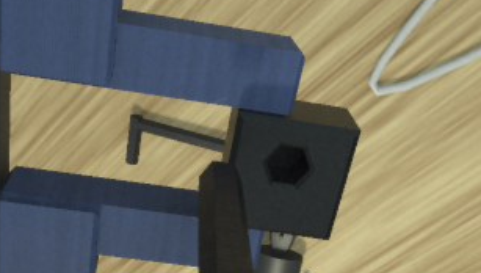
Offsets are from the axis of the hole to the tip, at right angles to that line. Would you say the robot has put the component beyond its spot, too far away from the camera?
No

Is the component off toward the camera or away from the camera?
toward the camera

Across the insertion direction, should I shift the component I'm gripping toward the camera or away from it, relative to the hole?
I should shift it away from the camera.

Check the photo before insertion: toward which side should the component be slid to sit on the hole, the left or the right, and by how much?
The right, 13.0 mm

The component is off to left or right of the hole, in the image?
Left
